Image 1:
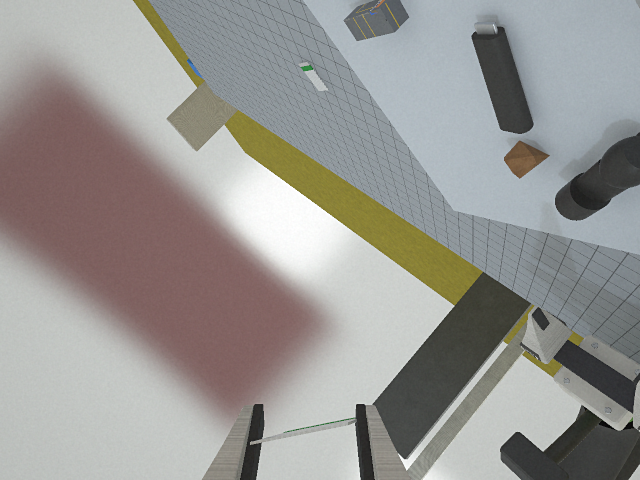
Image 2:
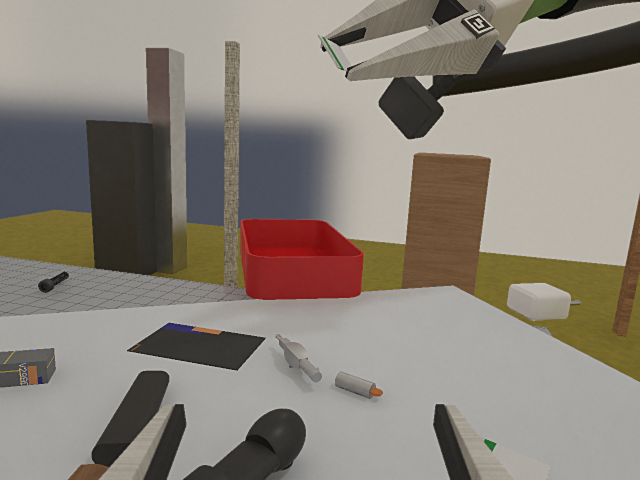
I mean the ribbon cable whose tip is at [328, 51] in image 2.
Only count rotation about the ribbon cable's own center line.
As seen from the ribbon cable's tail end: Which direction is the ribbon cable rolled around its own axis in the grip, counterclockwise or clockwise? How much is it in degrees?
11° counterclockwise
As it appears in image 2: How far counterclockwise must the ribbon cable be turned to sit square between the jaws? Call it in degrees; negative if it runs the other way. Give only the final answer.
11
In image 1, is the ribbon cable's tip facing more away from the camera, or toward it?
Away
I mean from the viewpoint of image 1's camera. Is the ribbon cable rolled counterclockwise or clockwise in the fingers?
Counterclockwise
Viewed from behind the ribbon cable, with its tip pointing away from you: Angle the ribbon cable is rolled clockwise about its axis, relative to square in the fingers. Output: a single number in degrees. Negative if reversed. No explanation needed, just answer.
-11
